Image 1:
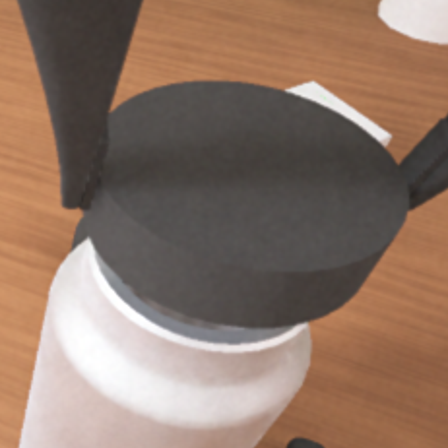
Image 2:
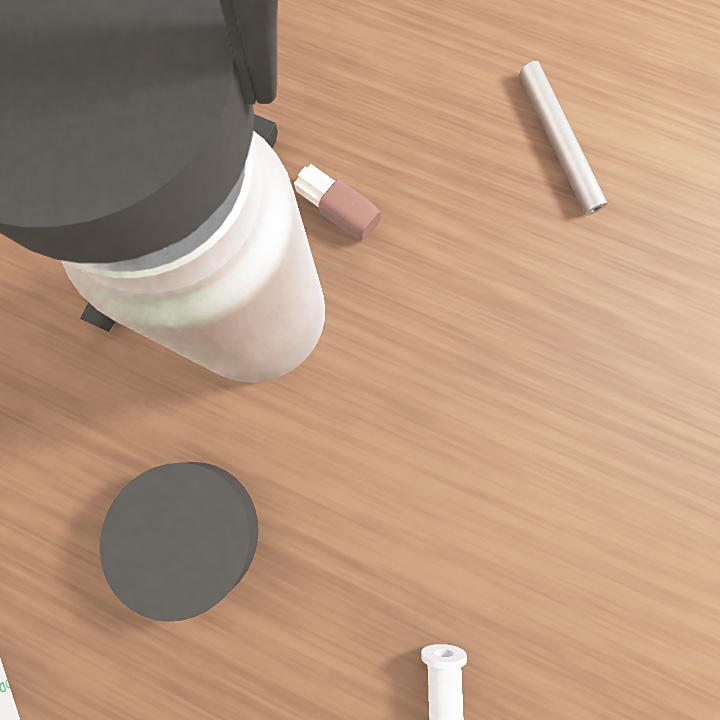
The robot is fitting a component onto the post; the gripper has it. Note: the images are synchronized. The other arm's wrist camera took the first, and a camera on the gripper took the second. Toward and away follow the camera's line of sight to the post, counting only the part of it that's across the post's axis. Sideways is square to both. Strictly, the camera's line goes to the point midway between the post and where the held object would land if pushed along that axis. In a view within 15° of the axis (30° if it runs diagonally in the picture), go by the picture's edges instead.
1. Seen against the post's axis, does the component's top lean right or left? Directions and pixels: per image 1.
left
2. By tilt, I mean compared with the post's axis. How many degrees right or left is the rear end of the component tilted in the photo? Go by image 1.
2° left.
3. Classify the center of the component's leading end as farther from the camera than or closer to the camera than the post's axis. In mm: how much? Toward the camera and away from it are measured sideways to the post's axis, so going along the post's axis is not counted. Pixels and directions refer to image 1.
1.1 mm closer
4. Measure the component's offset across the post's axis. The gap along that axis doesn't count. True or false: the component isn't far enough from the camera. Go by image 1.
True
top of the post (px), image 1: (202, 255)
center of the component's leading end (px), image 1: (220, 221)
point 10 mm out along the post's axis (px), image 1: (217, 222)
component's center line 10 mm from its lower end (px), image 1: (235, 183)
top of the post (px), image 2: (135, 166)
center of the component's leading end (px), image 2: (107, 125)
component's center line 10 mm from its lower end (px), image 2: (77, 86)
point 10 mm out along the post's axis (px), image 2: (110, 135)
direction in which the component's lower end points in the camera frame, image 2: [0.00, 0.17, 0.99]
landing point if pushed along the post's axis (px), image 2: (136, 161)
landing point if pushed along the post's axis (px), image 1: (203, 259)
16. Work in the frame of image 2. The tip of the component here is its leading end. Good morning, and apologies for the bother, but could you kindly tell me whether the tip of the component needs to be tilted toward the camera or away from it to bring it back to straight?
Toward
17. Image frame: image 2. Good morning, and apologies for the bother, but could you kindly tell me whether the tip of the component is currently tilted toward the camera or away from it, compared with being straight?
Away
